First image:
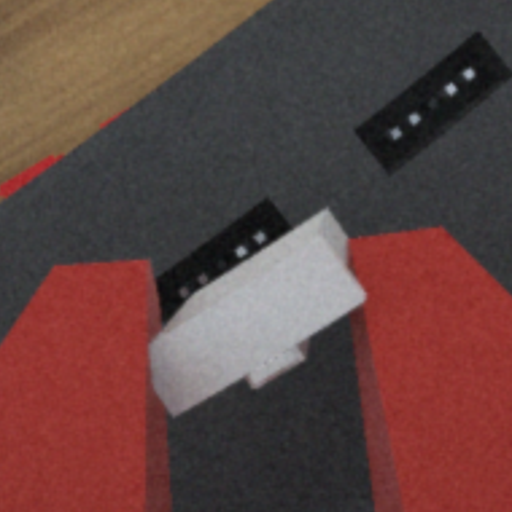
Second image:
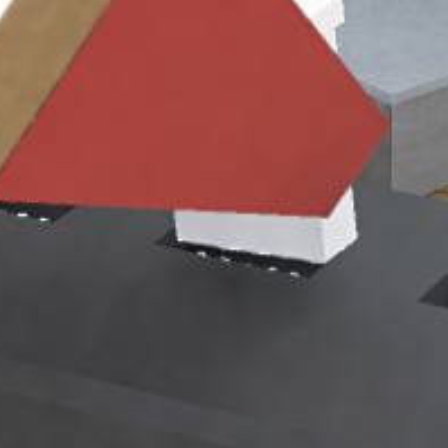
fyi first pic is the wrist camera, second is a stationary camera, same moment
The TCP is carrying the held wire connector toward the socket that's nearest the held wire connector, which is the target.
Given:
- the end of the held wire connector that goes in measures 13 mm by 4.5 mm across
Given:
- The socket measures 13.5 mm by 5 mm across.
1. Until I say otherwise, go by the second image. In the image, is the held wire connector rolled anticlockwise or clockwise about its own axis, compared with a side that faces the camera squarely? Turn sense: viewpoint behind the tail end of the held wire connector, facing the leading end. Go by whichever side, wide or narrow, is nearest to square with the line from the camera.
Clockwise
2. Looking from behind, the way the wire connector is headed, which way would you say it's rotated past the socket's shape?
Clockwise.
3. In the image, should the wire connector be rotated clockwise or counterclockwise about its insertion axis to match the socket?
counterclockwise
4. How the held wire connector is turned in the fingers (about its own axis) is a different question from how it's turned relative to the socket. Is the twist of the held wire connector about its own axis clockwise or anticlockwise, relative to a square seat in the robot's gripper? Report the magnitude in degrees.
Anticlockwise, 28.8°
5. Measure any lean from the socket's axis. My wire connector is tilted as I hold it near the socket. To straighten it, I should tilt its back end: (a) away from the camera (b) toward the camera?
b
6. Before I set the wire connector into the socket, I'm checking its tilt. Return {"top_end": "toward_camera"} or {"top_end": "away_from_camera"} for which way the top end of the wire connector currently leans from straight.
{"top_end": "away_from_camera"}
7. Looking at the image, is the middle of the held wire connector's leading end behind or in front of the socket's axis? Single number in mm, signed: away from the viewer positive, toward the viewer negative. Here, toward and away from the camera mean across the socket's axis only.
-4
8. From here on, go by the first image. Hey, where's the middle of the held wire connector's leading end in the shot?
(275, 274)
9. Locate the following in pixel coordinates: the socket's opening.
(220, 267)
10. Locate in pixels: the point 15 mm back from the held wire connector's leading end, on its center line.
(254, 315)
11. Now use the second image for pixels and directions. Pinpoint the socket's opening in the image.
(245, 247)
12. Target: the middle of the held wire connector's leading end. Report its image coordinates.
(266, 242)
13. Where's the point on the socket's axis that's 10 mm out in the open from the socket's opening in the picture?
(242, 127)
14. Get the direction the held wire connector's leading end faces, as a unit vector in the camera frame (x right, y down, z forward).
[0.13, 0.90, 0.42]
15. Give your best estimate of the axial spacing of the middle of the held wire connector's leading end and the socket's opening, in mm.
2 mm
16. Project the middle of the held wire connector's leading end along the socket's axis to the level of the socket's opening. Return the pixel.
(267, 272)
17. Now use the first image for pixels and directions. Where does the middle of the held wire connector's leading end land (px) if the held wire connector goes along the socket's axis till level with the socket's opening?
(276, 270)
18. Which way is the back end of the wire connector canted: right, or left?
It's canted left.
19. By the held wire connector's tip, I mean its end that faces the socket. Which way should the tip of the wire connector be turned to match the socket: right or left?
Left
